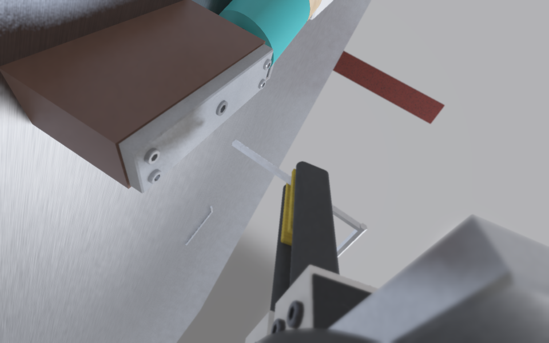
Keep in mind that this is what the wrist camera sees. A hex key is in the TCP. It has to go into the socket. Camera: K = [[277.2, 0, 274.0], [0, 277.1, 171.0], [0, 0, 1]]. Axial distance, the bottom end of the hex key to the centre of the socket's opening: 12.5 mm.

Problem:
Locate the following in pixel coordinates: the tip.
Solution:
(233, 142)
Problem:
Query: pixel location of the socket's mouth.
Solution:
(223, 108)
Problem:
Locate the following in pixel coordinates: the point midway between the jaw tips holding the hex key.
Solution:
(305, 180)
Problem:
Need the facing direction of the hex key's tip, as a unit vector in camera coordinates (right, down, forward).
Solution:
[-0.82, -0.56, 0.15]
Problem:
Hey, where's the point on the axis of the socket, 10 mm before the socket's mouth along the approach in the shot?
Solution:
(243, 120)
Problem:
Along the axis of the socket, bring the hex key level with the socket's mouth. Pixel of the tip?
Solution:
(208, 126)
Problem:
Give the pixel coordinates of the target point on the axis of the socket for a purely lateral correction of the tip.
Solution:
(248, 123)
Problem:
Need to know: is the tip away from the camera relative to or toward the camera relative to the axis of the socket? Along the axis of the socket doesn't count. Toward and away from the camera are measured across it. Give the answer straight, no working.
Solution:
Toward
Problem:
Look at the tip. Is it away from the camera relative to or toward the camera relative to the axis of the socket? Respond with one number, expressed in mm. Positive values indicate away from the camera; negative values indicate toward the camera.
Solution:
-4.0
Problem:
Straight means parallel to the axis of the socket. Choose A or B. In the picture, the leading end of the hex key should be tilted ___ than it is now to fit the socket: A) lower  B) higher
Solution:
A
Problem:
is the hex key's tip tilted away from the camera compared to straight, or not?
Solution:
yes
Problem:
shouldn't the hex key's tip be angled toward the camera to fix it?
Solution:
yes
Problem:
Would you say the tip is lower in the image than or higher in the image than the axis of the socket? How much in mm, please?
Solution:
Lower, 9.3 mm
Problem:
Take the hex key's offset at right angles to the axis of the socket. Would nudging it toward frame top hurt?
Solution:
No
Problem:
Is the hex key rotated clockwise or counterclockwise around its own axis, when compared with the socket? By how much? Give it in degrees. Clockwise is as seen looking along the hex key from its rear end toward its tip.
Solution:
Hard to tell from this view: probably between 31 degrees clockwise and 30 degrees counterclockwise. A closer look or another angle would help.
